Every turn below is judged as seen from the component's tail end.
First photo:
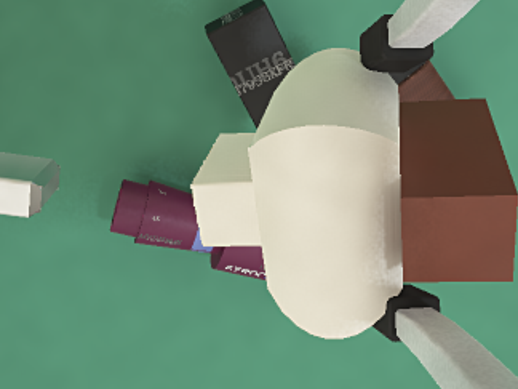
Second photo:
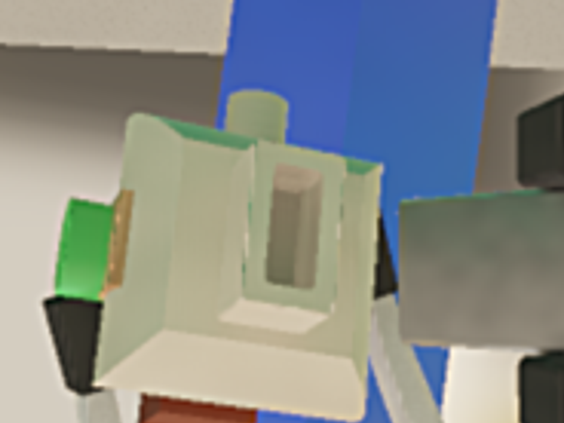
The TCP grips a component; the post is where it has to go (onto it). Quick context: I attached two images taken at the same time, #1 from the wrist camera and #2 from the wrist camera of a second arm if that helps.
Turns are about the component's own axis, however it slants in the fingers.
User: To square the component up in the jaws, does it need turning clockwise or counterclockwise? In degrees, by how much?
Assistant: 27° clockwise
